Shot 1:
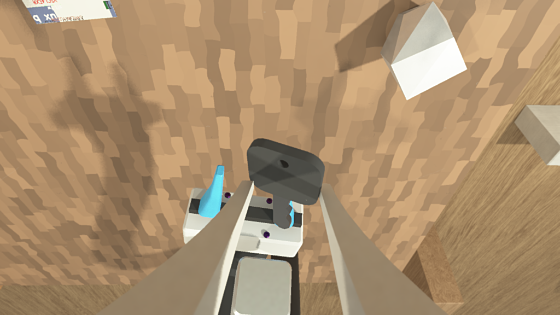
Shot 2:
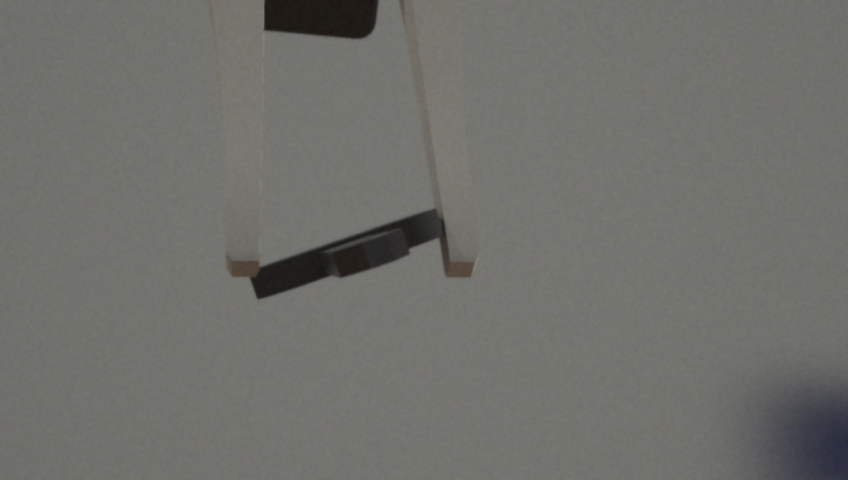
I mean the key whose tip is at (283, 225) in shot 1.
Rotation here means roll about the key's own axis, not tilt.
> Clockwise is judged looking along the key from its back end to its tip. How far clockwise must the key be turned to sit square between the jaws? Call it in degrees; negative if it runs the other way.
-19

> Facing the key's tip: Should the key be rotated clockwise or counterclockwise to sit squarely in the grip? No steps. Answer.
Clockwise

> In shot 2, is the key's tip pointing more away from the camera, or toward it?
Toward

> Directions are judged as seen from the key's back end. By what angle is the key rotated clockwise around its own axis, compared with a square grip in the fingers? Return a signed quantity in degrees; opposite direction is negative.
+19
